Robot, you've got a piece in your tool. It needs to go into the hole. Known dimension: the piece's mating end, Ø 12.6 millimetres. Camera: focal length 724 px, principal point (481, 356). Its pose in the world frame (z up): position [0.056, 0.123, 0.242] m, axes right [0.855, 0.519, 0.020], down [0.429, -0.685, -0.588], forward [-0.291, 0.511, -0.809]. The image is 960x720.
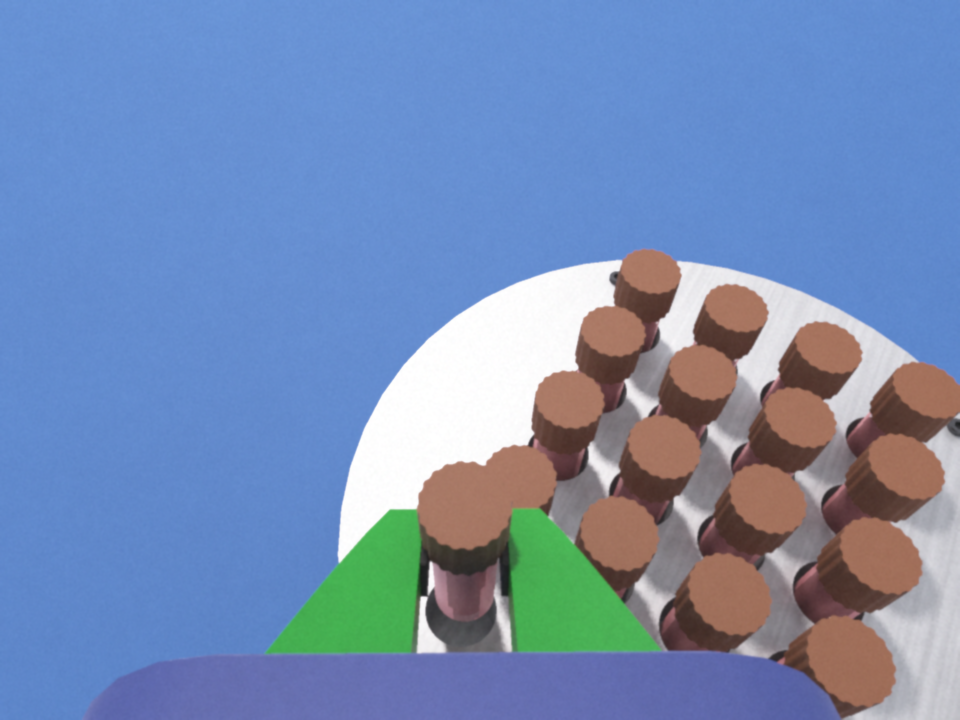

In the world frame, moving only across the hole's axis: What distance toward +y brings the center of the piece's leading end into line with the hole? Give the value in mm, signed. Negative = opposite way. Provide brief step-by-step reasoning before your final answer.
Move to the right ≈ -0.8 mm, along [0.85, 0.53, 0.00]
Move away from the viewer ≈ -1.3 mm, along [-0.53, 0.85, 0.00]
y: -0.8 × 0.53 + -1.3 × 0.85 = -1.5 mm
Final answer: -1.5
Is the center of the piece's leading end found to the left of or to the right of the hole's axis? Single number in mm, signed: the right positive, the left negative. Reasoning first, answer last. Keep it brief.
Lower end at (464, 592), hole at (461, 609)
Gap along the axis ≈ 7.4 mm
Pushed straight in, it lands at (464, 603)
Its miss has a component of 3.8 px to the right
Scale that way ≈ 4.54 px/mm
Offset = 3.8 / 4.54 = 0.8 mm
Final answer: +0.8
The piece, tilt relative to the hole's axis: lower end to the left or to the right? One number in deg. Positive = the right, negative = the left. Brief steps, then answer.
Lower end at (464, 592)
30 mm back along its center line: (464, 538)
If it were straight, that would be at (465, 538)
The difference has a component of 0.2 px to the left
At about 5.58 px/mm, that's 0.2 / 5.58 = 0.0 mm
Its back end leans asin(0.0 / 30) = 0° that way
Final answer: 0
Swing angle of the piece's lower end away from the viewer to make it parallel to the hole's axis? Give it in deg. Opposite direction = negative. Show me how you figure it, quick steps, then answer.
If it were straight, the piece would be seen about 18° from end-on
It's seen about 18° from end-on
Its back end leans 18 - 18 = 0°
Final answer: 0
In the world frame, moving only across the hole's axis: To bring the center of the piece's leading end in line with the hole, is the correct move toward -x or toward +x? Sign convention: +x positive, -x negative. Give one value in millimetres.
0.0
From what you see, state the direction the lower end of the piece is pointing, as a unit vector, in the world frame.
[0.00, 0.00, -1.00]
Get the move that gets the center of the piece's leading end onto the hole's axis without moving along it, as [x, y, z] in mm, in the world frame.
[0.0, -1.5, 0.0]
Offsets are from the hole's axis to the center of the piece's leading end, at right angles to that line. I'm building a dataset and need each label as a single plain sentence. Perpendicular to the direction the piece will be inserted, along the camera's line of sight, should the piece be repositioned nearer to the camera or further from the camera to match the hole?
It should be repositioned nearer to the camera.
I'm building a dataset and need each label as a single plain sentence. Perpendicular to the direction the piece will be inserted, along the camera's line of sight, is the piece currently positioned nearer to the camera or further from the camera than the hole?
It is positioned further from the camera.
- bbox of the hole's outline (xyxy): [425, 574, 496, 646]
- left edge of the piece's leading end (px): (438, 593)
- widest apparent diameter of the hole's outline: 73 px
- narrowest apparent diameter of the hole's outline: 72 px
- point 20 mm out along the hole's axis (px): (460, 578)
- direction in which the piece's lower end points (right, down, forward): [-0.02, 0.59, 0.81]
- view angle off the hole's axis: 17 deg
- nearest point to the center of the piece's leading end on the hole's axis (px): (460, 598)
